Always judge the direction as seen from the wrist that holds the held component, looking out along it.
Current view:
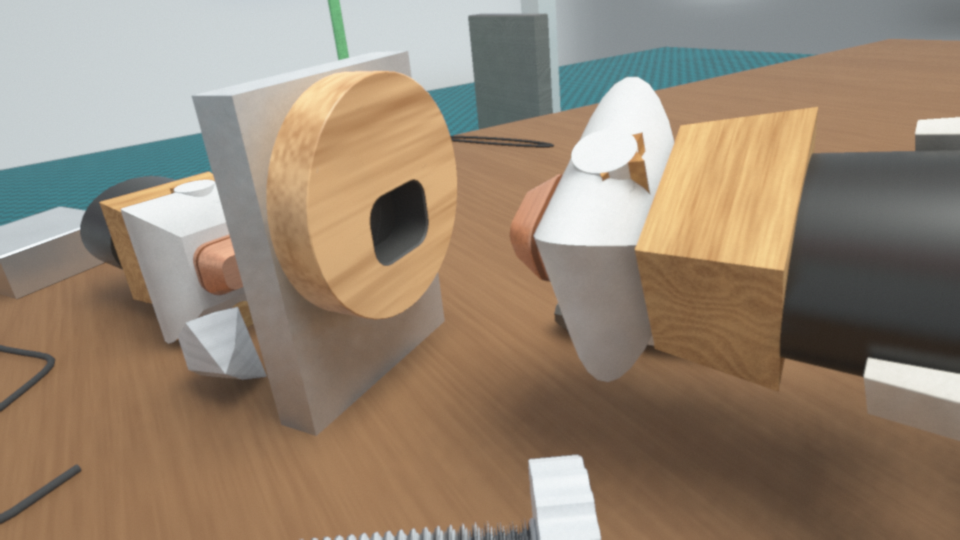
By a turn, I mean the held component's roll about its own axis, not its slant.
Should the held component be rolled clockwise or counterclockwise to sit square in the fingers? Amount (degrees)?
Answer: Counterclockwise, 9°
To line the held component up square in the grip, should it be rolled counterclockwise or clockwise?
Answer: Counterclockwise
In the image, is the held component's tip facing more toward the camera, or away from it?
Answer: Away
